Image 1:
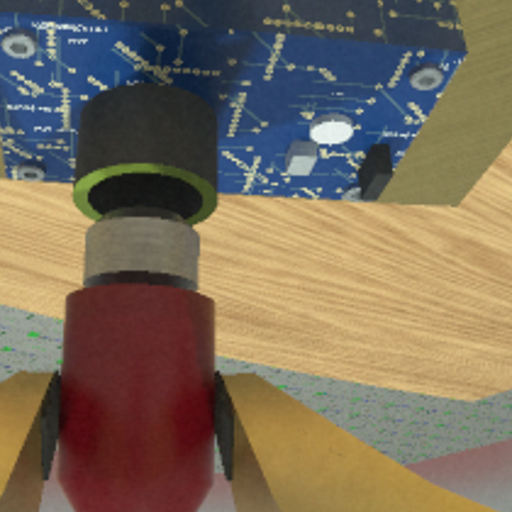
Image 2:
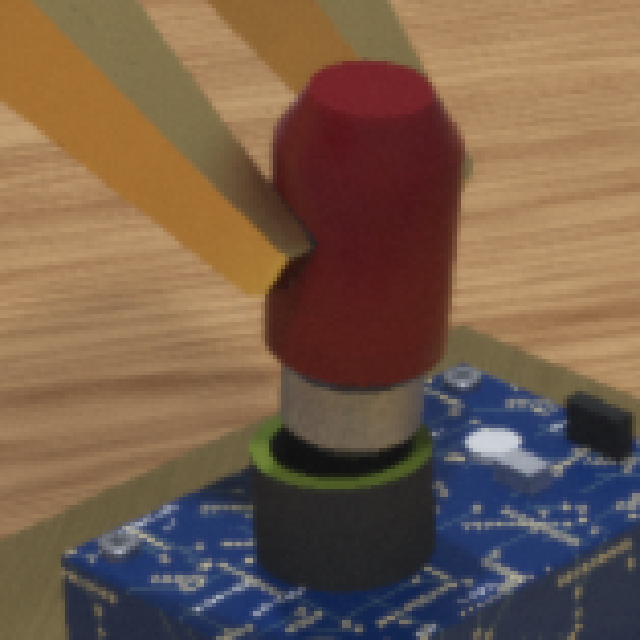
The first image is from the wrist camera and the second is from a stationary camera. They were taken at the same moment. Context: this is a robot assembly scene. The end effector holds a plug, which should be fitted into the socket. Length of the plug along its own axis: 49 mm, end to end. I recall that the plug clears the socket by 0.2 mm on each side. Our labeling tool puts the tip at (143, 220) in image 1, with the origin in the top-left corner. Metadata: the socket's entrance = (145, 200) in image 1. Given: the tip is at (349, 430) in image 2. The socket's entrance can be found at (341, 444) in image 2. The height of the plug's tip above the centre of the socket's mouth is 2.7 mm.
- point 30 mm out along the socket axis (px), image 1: (138, 379)
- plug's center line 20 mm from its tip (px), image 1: (139, 340)
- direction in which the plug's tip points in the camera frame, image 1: [0.01, -0.89, 0.45]
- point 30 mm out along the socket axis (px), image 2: (333, 233)
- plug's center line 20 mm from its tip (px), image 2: (358, 295)
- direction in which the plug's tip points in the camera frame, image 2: [-0.06, 0.88, 0.47]
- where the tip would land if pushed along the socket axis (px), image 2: (350, 449)
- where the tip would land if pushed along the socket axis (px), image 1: (143, 205)
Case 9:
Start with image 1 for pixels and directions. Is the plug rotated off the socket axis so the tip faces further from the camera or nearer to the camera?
nearer
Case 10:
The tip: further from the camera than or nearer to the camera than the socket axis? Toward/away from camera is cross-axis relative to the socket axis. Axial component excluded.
further
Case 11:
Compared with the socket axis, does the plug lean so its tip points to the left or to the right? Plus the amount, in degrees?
0°
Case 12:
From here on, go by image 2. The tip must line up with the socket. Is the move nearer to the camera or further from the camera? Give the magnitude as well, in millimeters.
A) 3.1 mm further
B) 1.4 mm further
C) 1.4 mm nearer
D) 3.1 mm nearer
B
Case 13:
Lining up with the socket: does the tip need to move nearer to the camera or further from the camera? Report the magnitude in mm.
1.4 mm further
